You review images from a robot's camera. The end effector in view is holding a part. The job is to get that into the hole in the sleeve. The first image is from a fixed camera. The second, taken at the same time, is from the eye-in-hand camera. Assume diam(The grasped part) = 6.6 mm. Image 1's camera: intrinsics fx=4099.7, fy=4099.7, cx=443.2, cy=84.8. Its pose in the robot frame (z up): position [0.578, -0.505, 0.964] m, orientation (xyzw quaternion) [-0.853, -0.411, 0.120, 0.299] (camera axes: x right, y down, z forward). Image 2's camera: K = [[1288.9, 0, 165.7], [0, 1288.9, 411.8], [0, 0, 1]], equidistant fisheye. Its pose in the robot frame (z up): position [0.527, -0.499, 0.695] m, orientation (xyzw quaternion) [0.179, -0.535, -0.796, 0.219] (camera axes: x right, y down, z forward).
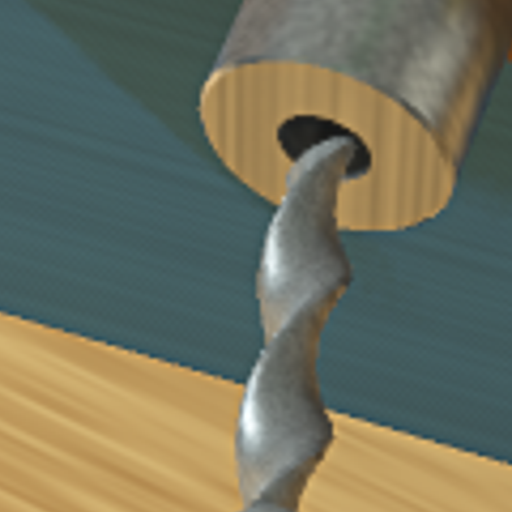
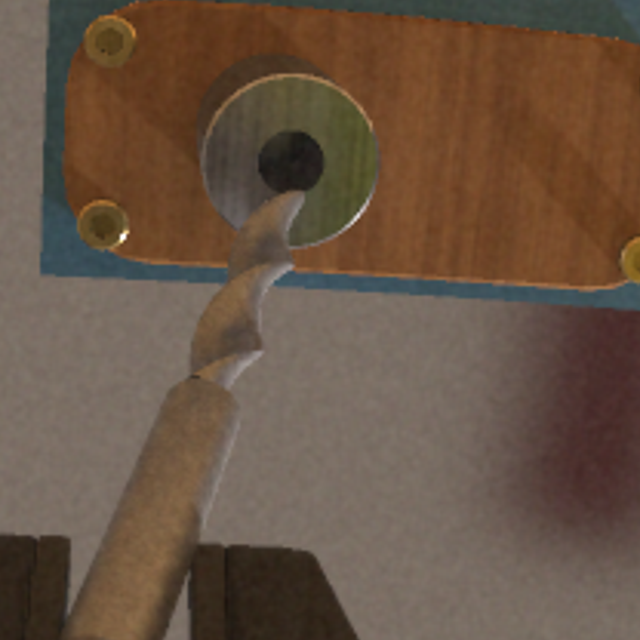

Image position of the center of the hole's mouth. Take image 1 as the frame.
(324, 148)

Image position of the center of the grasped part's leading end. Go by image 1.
(320, 163)

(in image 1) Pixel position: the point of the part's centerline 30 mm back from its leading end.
(283, 446)

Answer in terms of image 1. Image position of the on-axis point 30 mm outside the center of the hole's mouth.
(183, 473)

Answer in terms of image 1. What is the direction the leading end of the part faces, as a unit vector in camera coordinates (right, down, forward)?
[0.06, -0.61, 0.79]

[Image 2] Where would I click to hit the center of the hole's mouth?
(291, 162)

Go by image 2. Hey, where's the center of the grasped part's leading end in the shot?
(281, 208)

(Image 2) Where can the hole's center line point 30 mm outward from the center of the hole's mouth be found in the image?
(324, 223)

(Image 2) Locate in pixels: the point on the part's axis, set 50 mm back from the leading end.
(170, 492)

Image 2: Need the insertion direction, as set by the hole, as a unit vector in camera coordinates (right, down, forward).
[0.00, -0.36, 0.93]

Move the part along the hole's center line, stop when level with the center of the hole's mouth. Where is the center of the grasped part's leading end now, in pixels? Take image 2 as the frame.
(277, 200)

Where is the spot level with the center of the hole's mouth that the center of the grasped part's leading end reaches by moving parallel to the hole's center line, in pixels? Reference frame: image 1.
(340, 117)

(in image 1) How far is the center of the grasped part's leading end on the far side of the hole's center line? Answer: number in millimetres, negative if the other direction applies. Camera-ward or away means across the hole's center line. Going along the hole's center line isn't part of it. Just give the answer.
-4.5

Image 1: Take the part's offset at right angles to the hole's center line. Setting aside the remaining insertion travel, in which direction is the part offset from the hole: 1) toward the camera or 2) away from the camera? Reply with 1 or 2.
1

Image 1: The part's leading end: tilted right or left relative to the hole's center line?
Left

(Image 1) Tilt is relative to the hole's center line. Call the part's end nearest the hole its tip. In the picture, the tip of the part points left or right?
left

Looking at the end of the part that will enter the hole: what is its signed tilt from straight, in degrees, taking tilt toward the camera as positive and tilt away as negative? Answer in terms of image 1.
-17°

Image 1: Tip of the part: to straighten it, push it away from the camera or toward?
Toward

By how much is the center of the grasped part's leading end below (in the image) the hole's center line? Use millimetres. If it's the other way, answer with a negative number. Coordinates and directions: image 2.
4.3

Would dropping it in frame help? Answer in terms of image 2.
No
